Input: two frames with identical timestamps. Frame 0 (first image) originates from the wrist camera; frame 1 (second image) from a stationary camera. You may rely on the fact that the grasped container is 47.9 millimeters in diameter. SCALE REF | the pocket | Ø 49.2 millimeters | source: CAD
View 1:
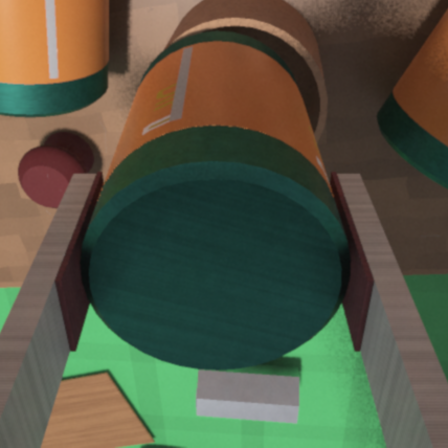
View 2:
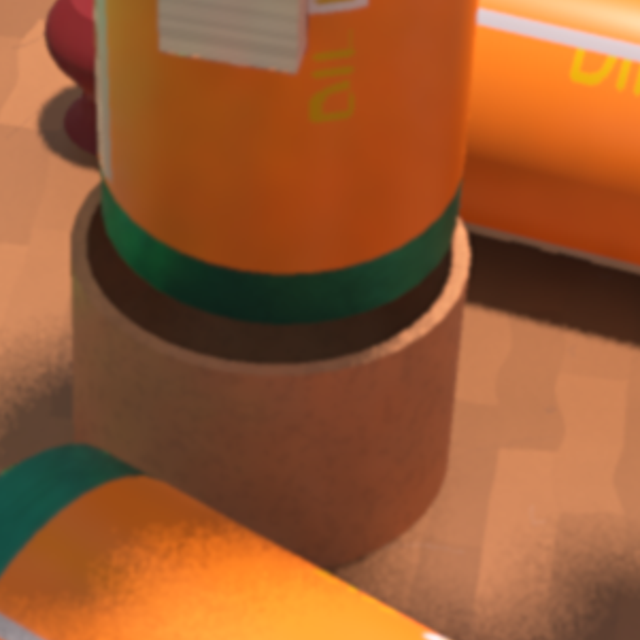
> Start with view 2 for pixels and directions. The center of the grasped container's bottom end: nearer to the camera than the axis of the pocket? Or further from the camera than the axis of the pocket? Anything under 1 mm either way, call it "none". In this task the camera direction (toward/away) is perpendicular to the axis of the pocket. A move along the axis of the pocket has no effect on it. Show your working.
View 2: leading end at (280, 209), pocket at (270, 244)
View 1: leading end at (218, 111), pocket at (235, 109)
Let g be the gap along the axis, d the offset away from view 2's camera, and s the offset to the right in view 2
s ≈ 1.2 mm
In view 2 it looks 4.8 mm out along the axis: 0.79 g + 0.62 d = 4.8
In view 1 it looks -4.9 mm across the axis (right is positive): -0.94 d - 0.34 s = -4.9
Solving: g = 2.3 mm, d = 4.8 mm
=> further
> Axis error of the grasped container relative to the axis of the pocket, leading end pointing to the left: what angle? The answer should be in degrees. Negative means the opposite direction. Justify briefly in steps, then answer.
Leading end at (280, 209)
20 mm back along its center line: (283, 94)
If it were straight, that would be at (285, 85)
The difference has a component of 2.0 px to the left
At about 7.76 px/mm, that's 2.0 / 7.76 = 0.3 mm
Its tail end leans asin(0.3 / 20) = 1° that way, so its leading end points to the right
=> -1
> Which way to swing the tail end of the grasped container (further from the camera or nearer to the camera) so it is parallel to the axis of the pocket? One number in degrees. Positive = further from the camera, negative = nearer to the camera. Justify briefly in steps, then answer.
If it were straight, the grasped container would be seen about 53° from end-on
It's seen about 47° from end-on
Its tail end leans 53 - 47 = 6° nearer to the camera, so its leading end points further from the camera
=> 6
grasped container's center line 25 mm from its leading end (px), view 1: (217, 151)
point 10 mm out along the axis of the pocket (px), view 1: (233, 124)
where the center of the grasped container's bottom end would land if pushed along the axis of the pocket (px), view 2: (279, 223)
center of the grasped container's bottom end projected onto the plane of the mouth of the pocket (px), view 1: (219, 108)
